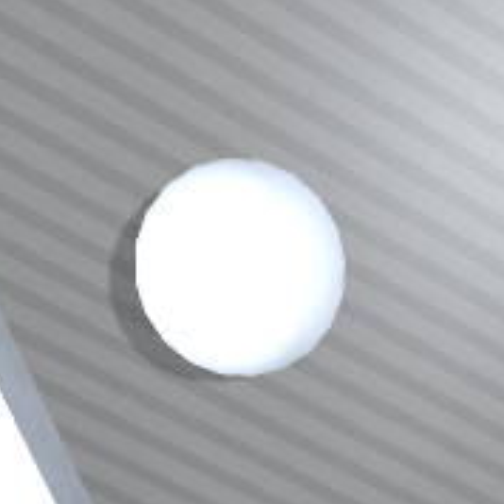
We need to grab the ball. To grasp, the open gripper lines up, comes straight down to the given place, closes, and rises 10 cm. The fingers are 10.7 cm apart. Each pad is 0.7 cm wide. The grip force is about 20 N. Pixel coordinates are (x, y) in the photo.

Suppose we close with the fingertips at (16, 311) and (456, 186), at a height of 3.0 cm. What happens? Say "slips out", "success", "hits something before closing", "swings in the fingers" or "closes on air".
success
